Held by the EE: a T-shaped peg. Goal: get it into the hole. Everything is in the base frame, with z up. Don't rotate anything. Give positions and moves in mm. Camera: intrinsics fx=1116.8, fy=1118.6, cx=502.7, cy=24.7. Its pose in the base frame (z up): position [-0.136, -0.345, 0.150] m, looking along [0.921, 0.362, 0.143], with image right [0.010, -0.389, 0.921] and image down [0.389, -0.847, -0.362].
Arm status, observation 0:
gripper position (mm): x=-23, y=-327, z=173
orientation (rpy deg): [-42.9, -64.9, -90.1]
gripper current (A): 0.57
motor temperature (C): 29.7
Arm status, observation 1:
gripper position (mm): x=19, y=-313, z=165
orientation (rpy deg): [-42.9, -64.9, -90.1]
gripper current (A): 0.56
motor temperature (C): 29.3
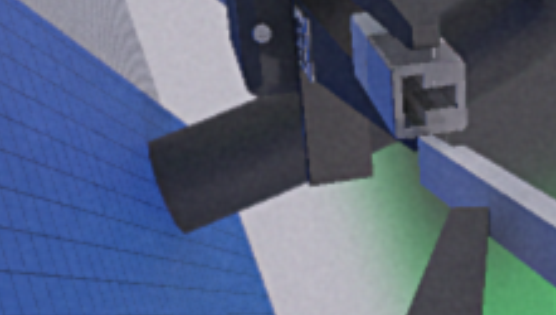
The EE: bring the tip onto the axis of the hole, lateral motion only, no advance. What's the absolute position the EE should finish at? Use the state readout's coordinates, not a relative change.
x=12, y=-305, z=166
